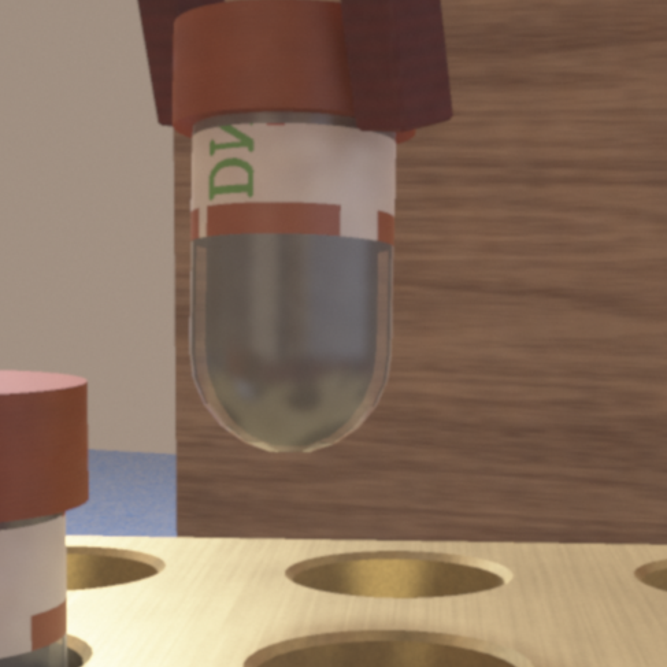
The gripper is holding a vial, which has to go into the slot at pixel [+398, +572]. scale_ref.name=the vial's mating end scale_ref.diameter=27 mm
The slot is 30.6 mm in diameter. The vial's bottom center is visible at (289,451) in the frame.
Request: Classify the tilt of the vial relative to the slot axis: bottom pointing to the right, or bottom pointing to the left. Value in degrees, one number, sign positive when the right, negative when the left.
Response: -1
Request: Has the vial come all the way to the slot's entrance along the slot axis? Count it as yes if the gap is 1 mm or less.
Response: no
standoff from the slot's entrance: 19.2 mm
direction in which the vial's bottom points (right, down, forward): [-0.02, 1.00, 0.02]
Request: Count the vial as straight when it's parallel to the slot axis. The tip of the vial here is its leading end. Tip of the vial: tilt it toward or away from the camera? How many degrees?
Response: Away, 7°
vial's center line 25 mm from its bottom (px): (292,265)
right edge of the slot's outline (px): (504,573)
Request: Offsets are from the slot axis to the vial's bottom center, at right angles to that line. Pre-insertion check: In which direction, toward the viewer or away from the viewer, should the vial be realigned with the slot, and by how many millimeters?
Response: Away from the viewer, 12.7 mm
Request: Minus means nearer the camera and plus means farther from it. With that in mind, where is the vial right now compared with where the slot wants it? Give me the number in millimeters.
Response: -12.7 mm
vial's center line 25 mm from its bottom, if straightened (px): (289,264)
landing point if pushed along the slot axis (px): (289,591)
